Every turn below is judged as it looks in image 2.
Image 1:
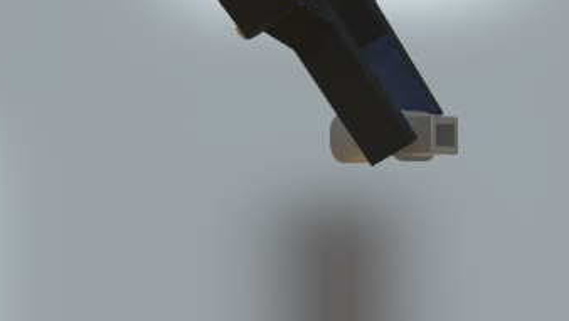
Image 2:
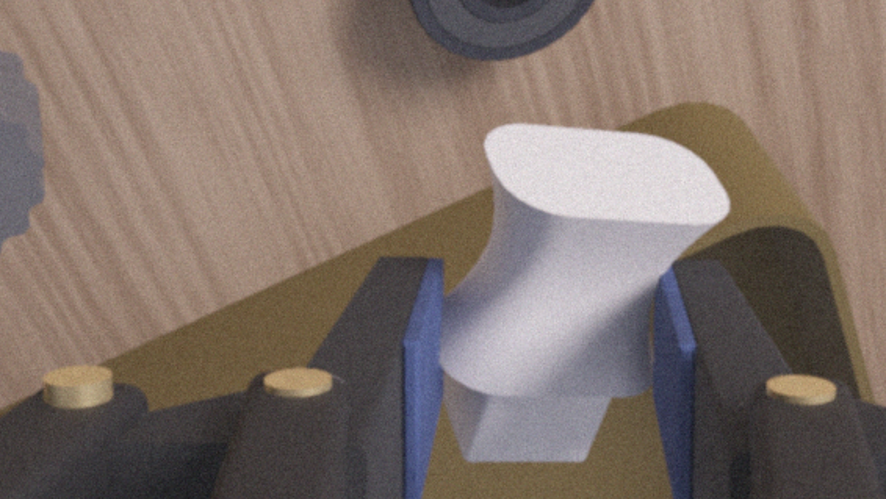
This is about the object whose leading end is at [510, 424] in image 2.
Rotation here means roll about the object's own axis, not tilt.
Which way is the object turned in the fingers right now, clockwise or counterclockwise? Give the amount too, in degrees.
counterclockwise, 18.7°
